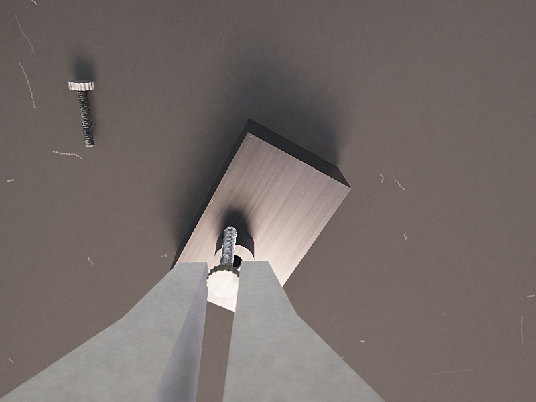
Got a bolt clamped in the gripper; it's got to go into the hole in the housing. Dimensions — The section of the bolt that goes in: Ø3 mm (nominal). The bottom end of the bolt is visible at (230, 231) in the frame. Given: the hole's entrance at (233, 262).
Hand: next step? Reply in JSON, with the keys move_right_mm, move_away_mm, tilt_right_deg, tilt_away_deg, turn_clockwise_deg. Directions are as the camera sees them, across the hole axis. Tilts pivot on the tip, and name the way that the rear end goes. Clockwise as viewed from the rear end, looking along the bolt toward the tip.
{"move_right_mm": 1.7, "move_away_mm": 16.7, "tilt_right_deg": 0, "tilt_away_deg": -4, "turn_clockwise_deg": 0}
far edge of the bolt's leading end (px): (230, 236)
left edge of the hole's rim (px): (226, 261)
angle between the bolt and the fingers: 2°
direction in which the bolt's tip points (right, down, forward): [-0.02, -0.47, 0.88]
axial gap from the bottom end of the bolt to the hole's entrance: 11.4 mm
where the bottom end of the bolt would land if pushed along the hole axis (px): (233, 211)
